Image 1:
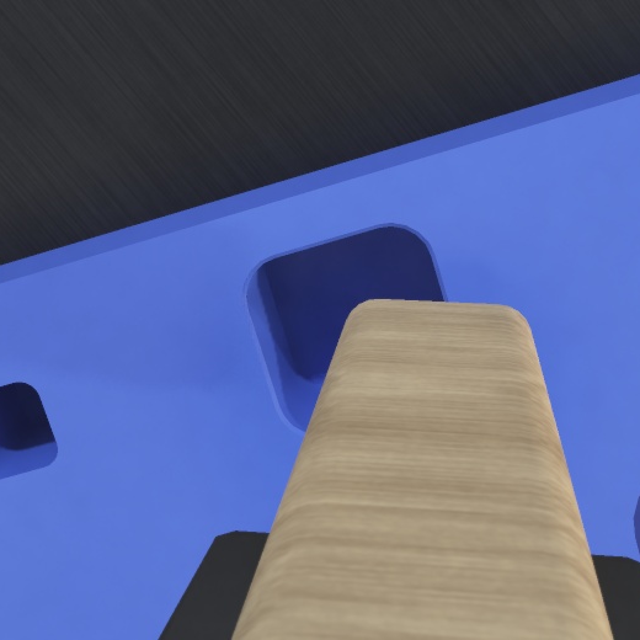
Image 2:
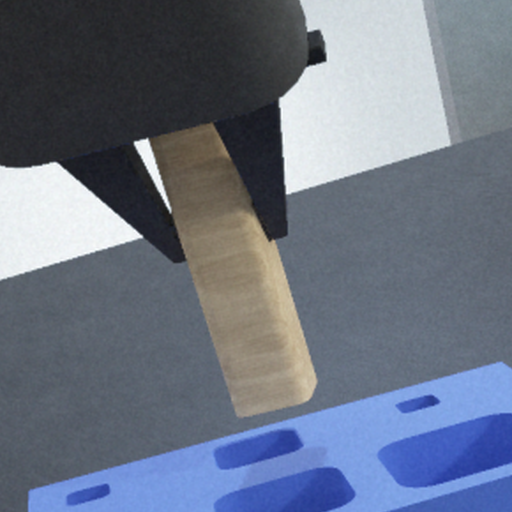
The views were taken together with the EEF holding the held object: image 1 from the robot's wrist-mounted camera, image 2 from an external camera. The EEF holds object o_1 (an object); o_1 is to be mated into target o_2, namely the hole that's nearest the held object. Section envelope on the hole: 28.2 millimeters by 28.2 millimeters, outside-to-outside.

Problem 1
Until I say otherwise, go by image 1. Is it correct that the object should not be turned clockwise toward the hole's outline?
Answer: Yes

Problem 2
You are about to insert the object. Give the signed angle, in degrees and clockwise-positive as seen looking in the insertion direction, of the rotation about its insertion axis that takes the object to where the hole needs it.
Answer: -18°

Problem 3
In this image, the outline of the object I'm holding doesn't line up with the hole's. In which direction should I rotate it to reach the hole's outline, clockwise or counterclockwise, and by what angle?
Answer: Counterclockwise, 18°.

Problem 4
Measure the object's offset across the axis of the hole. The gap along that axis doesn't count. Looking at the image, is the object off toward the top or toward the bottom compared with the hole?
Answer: It's off toward the bottom of the image.

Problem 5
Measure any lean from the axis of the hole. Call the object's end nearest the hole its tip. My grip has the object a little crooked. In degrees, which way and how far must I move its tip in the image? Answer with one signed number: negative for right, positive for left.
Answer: 3°

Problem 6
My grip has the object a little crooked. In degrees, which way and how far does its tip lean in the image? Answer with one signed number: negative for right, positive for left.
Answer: -3°

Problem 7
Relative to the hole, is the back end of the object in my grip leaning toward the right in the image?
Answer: No

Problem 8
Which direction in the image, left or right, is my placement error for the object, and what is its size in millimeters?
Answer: Right, 11.2 mm

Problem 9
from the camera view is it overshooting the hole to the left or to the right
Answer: to the right
